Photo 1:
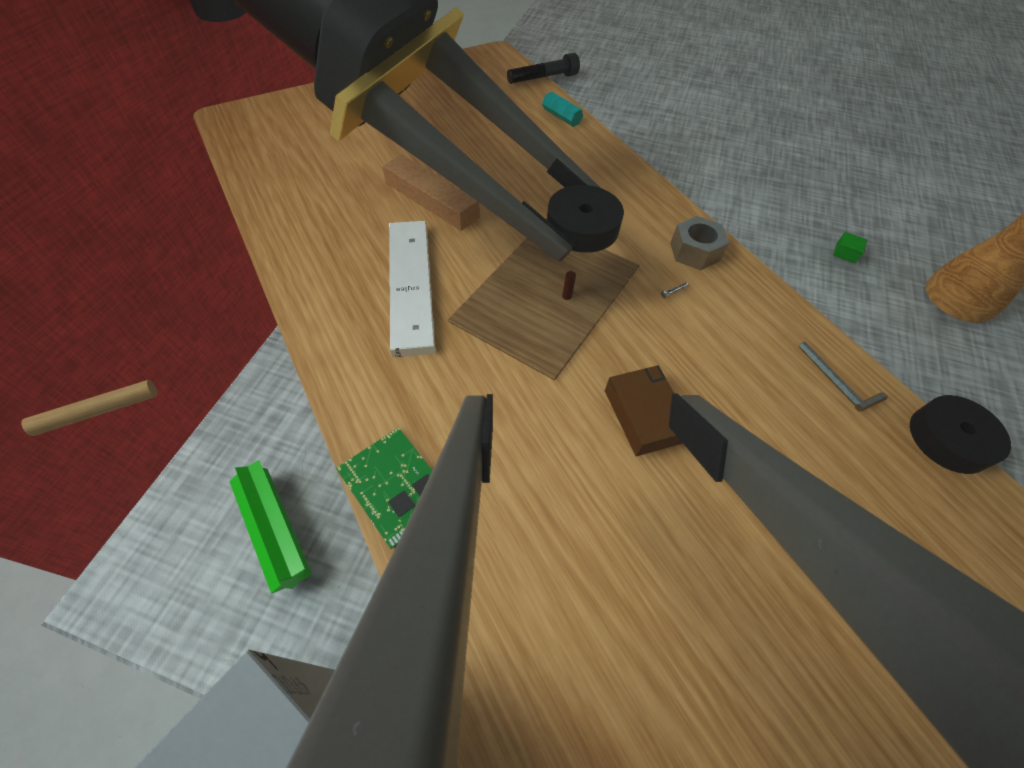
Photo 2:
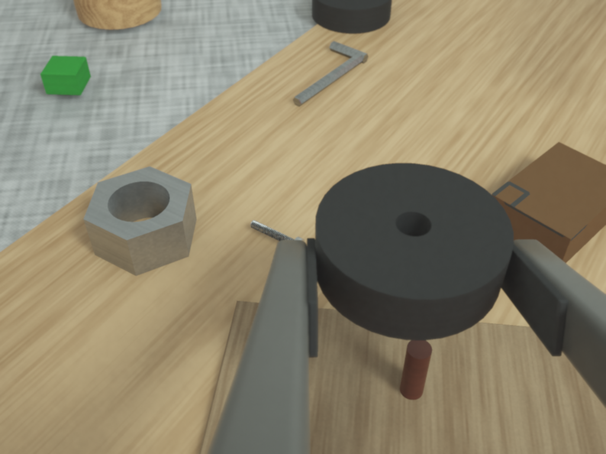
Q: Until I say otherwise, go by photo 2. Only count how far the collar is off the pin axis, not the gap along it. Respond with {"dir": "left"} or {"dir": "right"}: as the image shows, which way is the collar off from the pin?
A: {"dir": "left"}
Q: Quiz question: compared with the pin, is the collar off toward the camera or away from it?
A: Toward it
